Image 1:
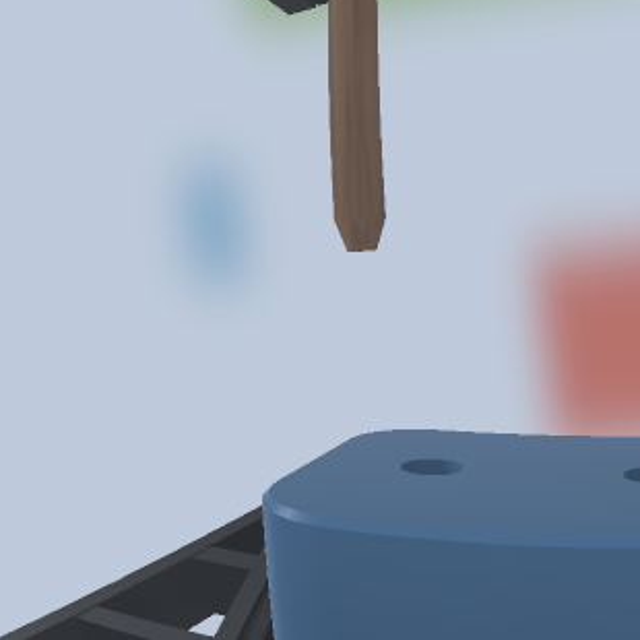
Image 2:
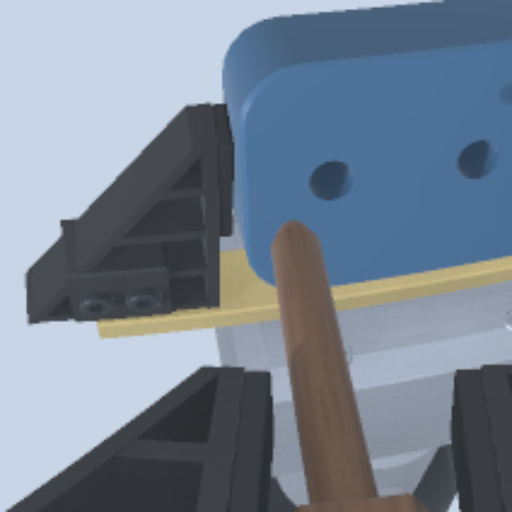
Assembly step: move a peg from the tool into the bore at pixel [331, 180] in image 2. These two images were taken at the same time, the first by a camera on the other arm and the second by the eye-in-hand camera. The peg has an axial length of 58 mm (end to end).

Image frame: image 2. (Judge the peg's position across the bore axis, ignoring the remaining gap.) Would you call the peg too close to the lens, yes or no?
Yes
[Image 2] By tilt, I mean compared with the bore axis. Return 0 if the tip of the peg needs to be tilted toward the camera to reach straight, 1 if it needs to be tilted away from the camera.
0
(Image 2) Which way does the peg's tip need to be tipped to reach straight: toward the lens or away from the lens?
Toward the lens, by 2°.
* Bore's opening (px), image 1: [432, 466]
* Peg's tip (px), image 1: [362, 250]
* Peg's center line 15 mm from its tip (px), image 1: [354, 113]
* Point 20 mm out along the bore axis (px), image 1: [431, 265]
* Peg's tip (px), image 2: [293, 231]
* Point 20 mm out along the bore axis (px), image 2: [370, 262]
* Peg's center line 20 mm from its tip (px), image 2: [313, 341]
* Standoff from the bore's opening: 21.2 mm
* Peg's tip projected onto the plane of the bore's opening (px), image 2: [261, 145]
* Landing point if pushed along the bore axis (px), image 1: [362, 444]
